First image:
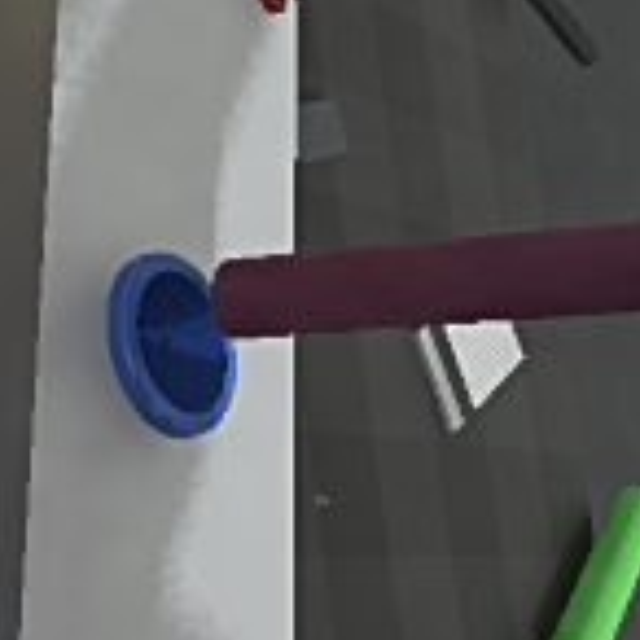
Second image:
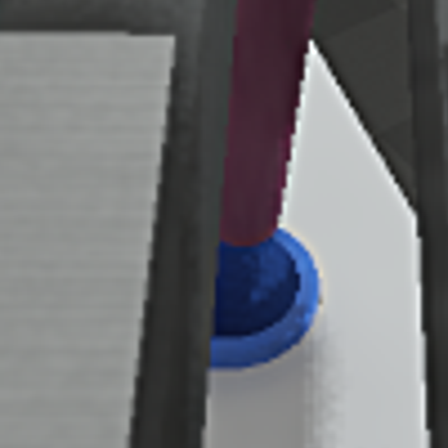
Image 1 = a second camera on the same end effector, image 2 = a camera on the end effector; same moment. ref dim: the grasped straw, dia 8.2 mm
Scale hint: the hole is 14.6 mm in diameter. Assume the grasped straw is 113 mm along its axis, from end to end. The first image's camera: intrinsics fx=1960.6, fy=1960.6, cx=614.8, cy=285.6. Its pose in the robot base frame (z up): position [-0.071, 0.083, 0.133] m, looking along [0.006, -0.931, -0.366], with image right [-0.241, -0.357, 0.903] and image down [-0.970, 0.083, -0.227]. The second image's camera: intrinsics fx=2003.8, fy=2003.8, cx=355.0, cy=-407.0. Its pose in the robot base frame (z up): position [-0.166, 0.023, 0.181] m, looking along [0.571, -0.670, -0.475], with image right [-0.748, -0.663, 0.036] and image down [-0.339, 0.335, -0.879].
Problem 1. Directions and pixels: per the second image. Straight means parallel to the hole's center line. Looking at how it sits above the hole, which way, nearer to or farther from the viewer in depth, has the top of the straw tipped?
Toward the viewer
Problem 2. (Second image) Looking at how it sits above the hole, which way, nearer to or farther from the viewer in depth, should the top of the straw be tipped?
Away from the viewer
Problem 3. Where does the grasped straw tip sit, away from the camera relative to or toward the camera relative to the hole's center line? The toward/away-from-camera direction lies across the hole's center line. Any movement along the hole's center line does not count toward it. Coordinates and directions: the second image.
Away
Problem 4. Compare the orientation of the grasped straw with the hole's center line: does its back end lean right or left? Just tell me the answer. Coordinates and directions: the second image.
Right
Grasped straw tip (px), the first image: (234, 299)
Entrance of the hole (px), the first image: (183, 342)
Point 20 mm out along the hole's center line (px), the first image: (356, 296)
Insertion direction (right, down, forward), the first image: [-0.90, 0.23, 0.37]
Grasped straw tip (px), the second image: (241, 212)
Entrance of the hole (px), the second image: (227, 281)
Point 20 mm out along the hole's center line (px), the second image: (228, 132)
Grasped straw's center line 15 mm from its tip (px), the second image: (255, 117)
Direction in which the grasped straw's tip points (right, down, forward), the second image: [-0.12, 0.80, 0.58]
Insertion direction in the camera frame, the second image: [-0.04, 0.88, 0.47]
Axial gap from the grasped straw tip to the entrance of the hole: 4 mm
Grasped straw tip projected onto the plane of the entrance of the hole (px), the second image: (240, 238)
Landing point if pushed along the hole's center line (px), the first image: (204, 307)
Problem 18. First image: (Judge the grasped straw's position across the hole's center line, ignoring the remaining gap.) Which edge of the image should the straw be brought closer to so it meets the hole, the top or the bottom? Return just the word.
bottom
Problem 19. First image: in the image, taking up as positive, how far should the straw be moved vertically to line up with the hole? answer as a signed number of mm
-3 mm
